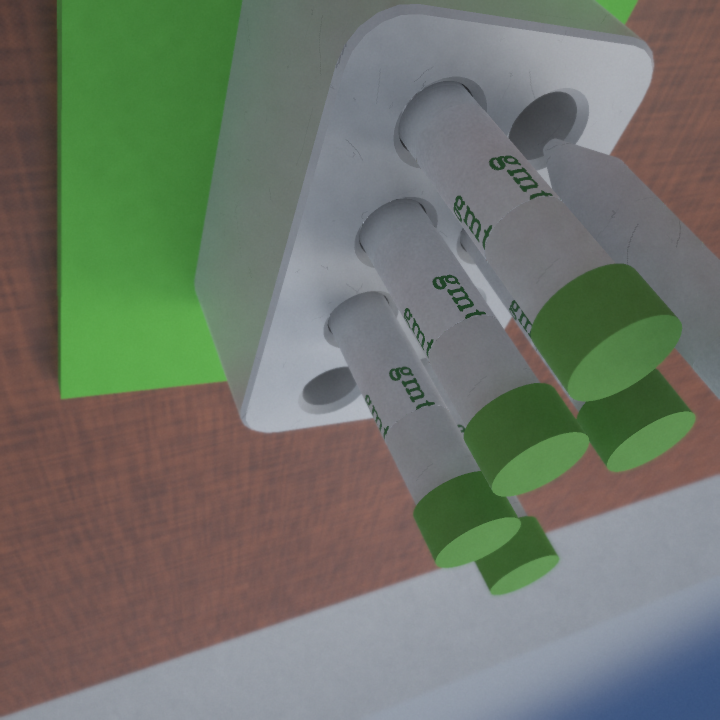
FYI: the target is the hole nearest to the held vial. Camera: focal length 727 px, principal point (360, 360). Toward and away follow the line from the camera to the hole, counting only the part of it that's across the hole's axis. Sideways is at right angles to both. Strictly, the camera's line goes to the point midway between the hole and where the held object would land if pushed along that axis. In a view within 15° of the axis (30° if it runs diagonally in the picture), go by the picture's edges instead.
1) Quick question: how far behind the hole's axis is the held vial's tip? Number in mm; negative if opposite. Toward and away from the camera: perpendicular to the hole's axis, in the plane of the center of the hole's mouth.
+1.2
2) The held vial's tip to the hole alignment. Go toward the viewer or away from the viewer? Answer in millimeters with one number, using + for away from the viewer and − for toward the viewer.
-1.2
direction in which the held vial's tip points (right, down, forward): [-0.44, -0.76, 0.48]
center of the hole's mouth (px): (547, 131)
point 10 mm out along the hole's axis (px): (572, 159)
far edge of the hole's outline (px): (563, 149)
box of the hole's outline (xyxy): [512, 96, 581, 164]
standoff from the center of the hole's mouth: 2.6 mm
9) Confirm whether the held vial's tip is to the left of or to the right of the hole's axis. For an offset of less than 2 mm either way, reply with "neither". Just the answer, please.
neither
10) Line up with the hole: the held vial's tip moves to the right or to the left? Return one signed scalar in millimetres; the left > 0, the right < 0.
-1.3
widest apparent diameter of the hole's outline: 83 px
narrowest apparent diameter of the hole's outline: 50 px
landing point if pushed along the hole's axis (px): (544, 139)
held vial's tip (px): (550, 146)
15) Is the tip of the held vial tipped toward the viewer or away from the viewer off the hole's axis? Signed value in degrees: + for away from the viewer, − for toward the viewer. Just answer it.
-6
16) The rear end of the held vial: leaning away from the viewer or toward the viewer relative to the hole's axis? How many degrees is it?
away, 6°
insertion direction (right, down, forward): [-0.37, -0.74, 0.57]
